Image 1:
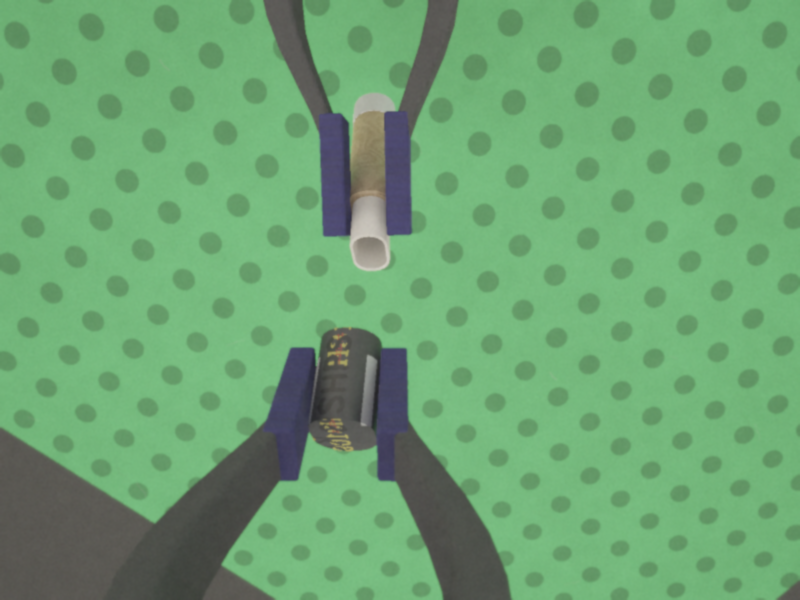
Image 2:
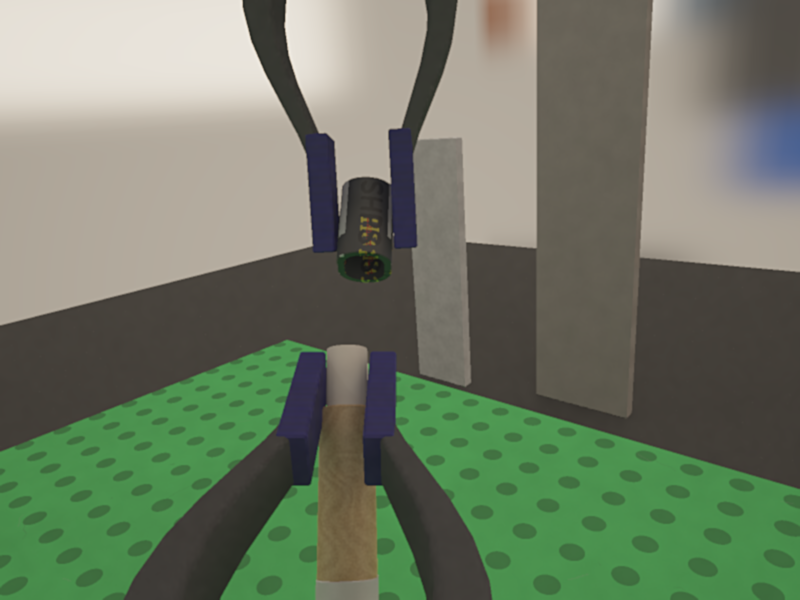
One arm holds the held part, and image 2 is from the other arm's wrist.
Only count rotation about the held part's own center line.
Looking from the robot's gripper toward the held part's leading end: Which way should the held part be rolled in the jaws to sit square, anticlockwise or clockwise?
clockwise

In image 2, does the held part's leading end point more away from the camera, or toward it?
toward

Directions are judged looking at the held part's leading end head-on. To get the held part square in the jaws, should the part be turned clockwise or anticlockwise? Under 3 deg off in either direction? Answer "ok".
anticlockwise

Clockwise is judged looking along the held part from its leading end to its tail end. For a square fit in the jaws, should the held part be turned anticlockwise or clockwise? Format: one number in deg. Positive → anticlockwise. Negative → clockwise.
5
